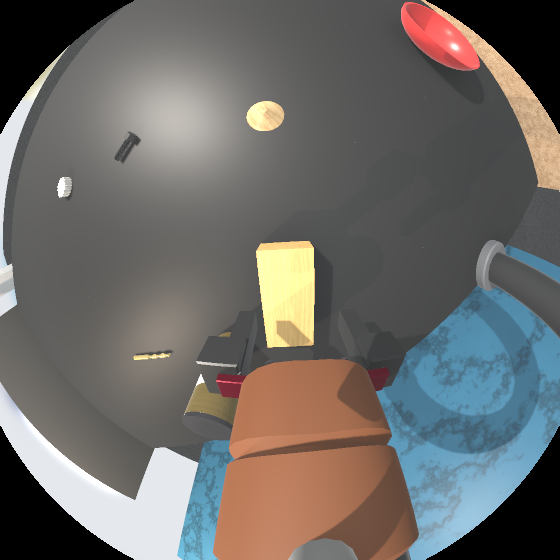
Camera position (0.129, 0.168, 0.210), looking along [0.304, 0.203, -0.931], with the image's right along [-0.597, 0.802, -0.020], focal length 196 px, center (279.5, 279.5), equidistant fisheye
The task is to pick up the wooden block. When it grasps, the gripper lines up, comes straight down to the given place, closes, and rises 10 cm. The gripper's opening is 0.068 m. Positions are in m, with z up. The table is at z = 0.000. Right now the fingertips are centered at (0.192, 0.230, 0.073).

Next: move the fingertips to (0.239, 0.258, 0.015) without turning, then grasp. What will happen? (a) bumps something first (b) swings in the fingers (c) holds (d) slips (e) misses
c

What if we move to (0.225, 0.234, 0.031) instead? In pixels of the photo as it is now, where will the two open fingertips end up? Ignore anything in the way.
(248, 319) and (310, 319)

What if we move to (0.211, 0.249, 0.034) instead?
(266, 319) and (329, 318)

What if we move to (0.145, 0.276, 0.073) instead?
(336, 307) and (405, 303)

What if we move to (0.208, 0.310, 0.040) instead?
(312, 348) and (367, 343)

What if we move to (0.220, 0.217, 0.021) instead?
(239, 303) and (300, 303)

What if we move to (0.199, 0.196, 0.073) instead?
(218, 301) and (302, 301)

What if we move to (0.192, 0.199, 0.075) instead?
(225, 299) and (311, 298)

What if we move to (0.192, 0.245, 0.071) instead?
(271, 326) and (348, 324)
